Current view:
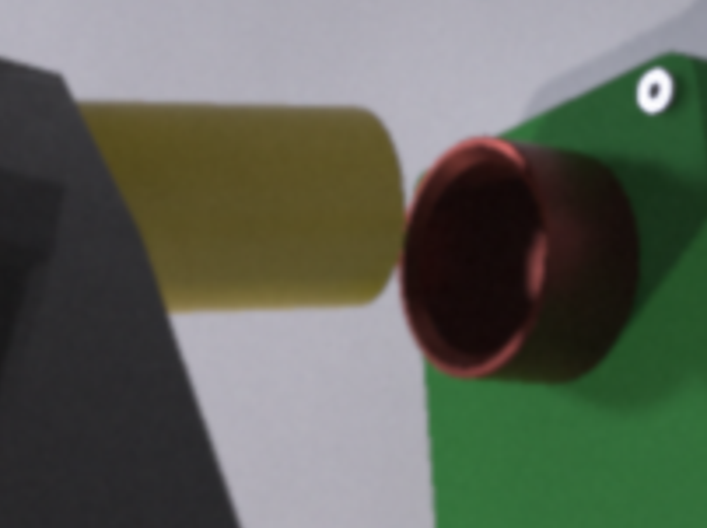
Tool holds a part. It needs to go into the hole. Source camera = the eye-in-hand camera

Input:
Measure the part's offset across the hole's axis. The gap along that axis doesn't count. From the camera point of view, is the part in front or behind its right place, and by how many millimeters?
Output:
Behind, 2 mm
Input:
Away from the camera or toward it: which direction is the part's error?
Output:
Away from the camera.
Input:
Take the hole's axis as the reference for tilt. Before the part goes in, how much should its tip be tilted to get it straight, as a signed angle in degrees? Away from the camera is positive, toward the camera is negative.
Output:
+3°
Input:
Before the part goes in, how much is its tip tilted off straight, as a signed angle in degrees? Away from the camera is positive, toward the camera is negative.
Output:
-3°
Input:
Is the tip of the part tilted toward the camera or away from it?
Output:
toward
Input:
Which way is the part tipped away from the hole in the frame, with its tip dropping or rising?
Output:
rising
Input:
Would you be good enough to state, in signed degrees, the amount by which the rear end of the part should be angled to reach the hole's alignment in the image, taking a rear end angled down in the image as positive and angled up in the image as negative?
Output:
-7°
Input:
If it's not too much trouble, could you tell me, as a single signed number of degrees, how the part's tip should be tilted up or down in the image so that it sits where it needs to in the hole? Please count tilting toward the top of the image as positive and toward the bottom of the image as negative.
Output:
-7°
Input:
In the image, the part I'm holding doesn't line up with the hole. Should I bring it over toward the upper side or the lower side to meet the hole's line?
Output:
lower
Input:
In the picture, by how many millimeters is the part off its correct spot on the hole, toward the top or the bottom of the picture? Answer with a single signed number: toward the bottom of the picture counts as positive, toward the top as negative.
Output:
-5 mm
